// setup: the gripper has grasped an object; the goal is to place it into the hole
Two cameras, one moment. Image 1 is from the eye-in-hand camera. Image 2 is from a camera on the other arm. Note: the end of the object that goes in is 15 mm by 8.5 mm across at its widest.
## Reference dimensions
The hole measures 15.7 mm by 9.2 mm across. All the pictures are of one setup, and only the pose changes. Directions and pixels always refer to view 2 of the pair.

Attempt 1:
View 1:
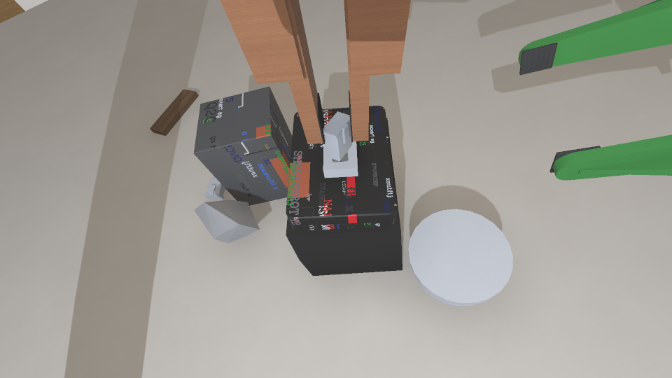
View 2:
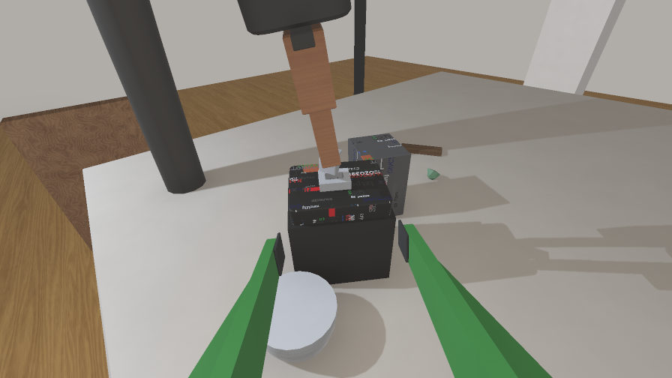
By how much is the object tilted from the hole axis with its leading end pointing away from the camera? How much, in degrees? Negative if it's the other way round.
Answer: -0.6
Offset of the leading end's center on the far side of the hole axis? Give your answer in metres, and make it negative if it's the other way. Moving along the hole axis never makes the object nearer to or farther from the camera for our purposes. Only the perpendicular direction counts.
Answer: -0.0007
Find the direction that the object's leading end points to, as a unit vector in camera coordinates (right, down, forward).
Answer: [-0.07, 0.77, 0.63]

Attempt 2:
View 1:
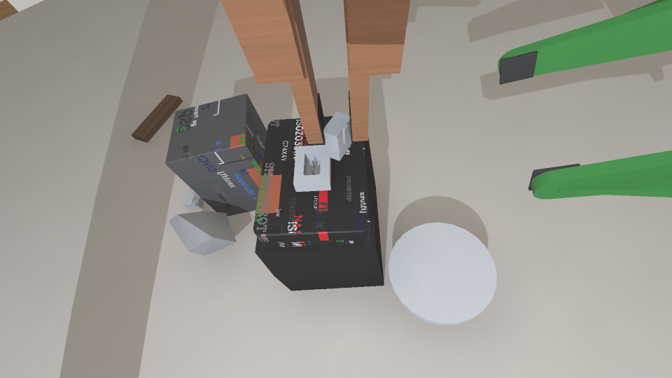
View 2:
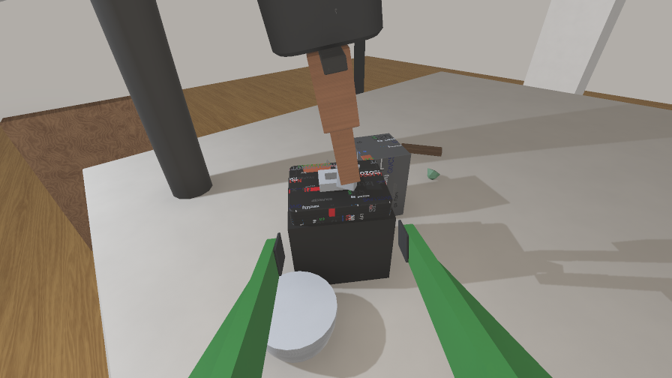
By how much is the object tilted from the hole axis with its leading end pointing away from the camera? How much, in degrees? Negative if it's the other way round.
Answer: 0.3
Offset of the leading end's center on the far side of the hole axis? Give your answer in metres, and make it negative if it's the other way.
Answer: -0.0143
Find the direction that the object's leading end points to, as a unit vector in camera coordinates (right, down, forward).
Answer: [-0.02, 0.76, 0.65]

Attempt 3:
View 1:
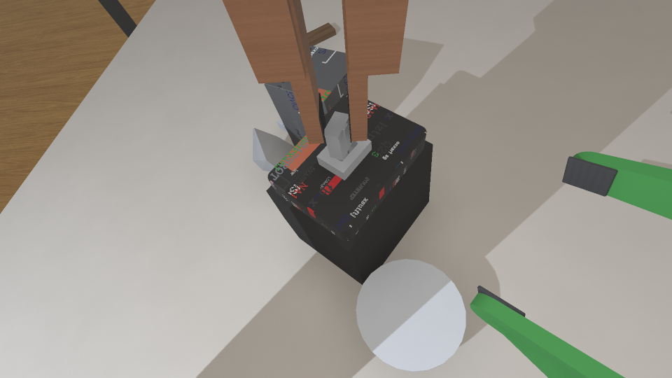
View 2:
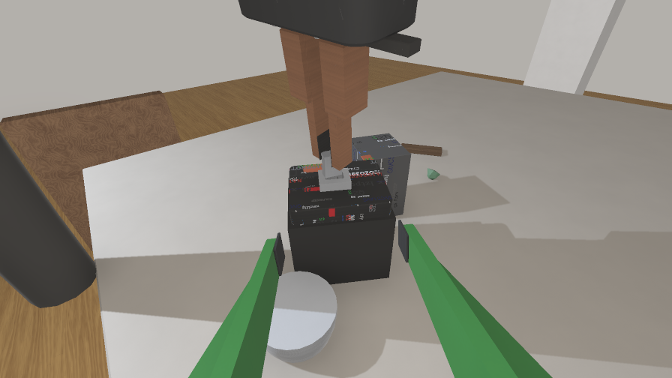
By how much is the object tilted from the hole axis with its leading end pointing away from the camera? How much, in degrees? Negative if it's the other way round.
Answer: -3.3
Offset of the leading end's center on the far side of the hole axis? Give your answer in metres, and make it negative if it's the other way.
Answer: -0.0002
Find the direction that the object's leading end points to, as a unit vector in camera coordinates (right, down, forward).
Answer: [-0.01, 0.80, 0.60]

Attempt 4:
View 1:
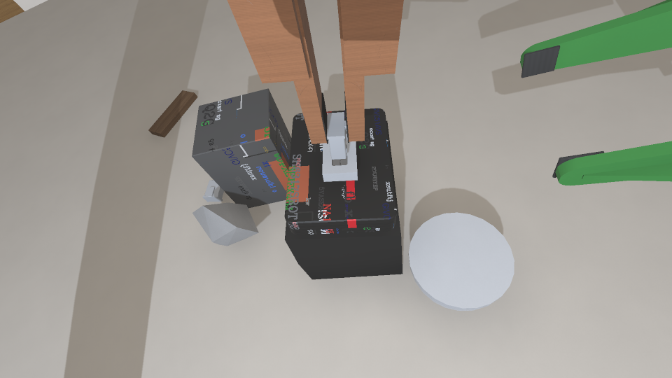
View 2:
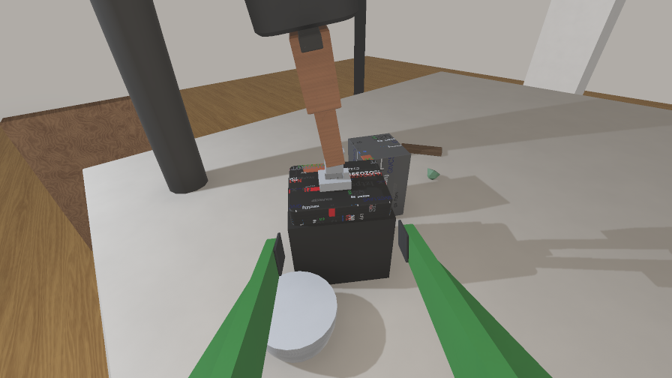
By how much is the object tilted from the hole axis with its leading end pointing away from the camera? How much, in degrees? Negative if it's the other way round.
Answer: 0.0
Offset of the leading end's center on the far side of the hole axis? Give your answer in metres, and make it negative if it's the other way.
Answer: 0.0000
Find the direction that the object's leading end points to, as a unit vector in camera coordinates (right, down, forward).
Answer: [0.02, 0.77, 0.64]
